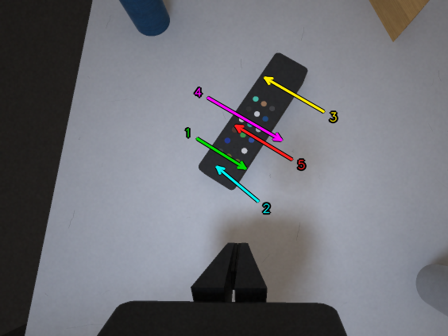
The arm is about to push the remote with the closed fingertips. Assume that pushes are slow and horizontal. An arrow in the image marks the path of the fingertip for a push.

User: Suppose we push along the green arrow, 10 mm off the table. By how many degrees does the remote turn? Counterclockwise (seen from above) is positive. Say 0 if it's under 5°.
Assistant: 32
